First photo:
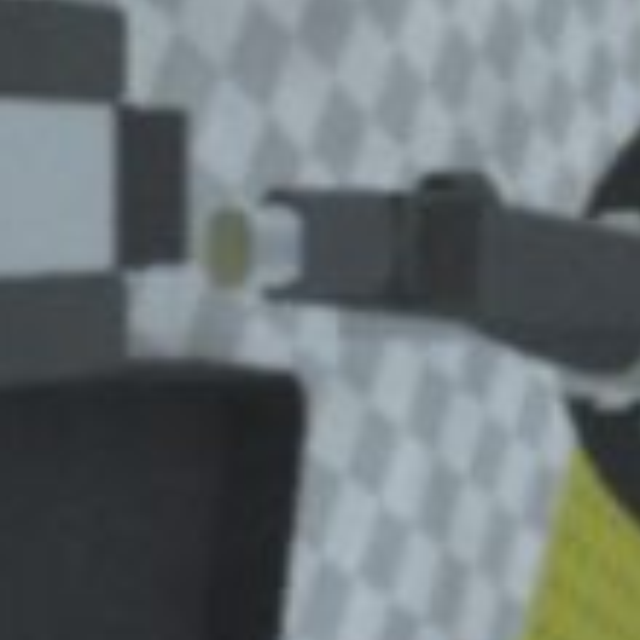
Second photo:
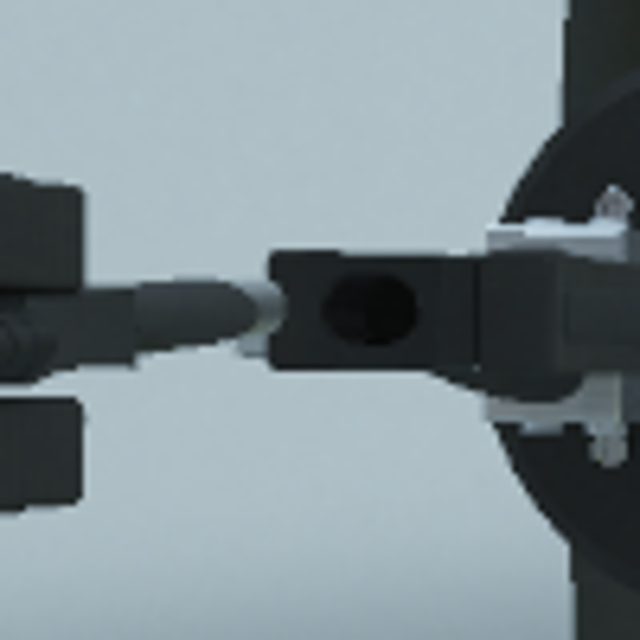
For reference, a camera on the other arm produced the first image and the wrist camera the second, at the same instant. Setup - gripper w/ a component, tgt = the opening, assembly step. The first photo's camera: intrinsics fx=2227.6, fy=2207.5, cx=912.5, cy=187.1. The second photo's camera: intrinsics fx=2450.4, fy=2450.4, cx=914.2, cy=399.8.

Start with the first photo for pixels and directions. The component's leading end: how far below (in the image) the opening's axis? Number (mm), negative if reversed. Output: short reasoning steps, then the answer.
Tip at (229, 248), opening at (135, 187)
Gap along the axis ≈ 11.6 mm
Pushed straight in, it lands at (135, 252)
Its miss has a component of 64.7 px down in the image
Scale that way ≈ 13.42 px/mm
Offset = 64.7 / 13.42 = 4.8 mm
Answer: +4.8
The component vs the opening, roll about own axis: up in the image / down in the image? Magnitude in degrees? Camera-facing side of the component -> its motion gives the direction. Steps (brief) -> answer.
Across its tip, its midline runs from (229, 205) to (229, 291)
Matched to the opening, that would run from (229, 205) to (229, 291)
So it's rolled about 0°
Answer: 0 degrees
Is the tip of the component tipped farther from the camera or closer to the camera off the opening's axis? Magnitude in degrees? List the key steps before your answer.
Tip at (229, 248)
30 mm back along its center line: (401, 239)
If it were straight, that would be at (425, 239)
The difference has a component of 23.4 px farther from the camera
At about 9.62 px/mm, that's 23.4 / 9.62 = 2.4 mm
Its rear end leans asin(2.4 / 30) = 5° that way, so its tip points closer to the camera
Answer: closer, 5 degrees
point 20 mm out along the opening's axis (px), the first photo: (290, 187)
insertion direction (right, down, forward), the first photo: [-0.31, 0.00, -0.95]
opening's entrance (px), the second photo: (370, 310)
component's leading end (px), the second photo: (246, 306)
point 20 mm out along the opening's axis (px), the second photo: (252, 304)
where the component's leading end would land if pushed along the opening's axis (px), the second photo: (314, 309)
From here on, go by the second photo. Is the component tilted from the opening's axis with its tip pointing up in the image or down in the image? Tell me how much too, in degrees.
up, 5 degrees
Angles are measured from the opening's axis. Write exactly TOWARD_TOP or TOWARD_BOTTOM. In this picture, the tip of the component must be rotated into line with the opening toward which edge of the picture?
TOWARD_BOTTOM
